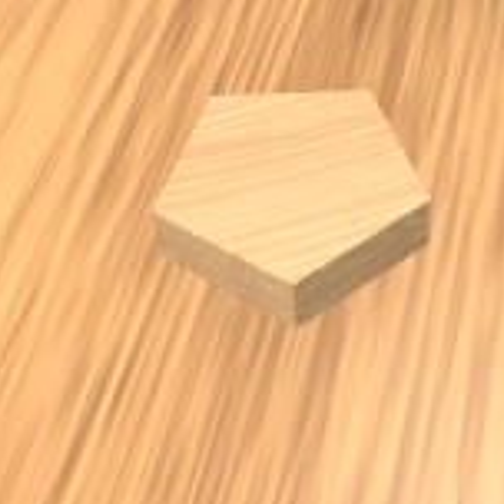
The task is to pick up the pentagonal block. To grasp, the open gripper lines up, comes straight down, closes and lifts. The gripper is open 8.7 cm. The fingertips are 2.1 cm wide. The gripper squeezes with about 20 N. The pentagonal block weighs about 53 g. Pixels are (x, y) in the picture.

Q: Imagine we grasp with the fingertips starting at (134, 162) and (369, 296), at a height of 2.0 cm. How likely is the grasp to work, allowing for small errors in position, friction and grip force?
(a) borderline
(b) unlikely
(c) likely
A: a
